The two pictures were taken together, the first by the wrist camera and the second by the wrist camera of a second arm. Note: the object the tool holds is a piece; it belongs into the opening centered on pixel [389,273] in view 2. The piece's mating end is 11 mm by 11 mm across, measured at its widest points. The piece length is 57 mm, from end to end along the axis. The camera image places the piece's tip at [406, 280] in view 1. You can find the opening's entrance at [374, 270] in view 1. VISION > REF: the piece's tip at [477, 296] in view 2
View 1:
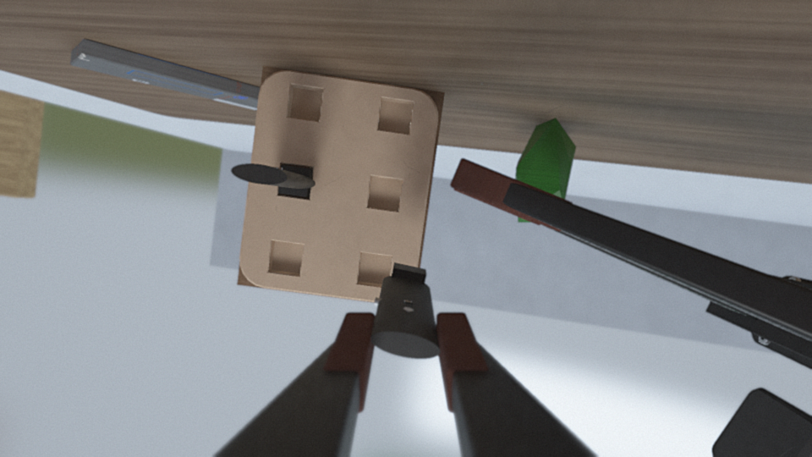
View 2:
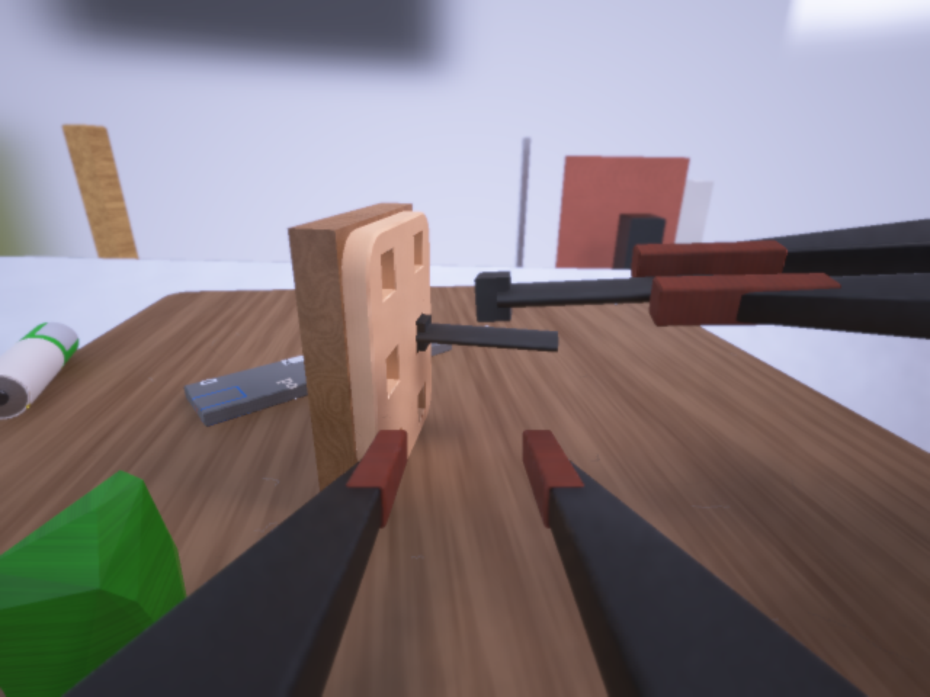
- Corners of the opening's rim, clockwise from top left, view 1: [360, 252], [392, 256], [388, 287], [356, 283]
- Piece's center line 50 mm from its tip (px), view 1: [405, 334]
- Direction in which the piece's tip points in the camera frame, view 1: [0.01, -0.15, 0.99]
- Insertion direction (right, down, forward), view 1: [-0.03, -0.06, 1.00]
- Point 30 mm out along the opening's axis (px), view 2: [493, 279]
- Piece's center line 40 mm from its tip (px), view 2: [639, 289]
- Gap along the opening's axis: 27 mm
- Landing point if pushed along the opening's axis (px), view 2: [376, 290]
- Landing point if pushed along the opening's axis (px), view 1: [404, 269]

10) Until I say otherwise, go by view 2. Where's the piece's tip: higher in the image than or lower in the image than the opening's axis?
Lower

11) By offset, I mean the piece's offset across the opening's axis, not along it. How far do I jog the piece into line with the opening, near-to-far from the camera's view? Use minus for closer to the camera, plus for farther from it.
+11 mm

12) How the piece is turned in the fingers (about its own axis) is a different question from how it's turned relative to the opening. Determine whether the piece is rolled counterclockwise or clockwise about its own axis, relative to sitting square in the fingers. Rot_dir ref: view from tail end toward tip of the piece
Clockwise

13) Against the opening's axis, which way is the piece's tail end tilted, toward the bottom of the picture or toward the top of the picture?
Up

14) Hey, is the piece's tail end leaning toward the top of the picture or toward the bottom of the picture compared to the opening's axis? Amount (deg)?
Up, 6 degrees

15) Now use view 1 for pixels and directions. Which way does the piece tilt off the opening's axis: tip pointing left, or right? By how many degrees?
Right, 2 degrees

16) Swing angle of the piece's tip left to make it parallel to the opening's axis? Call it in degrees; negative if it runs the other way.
+2
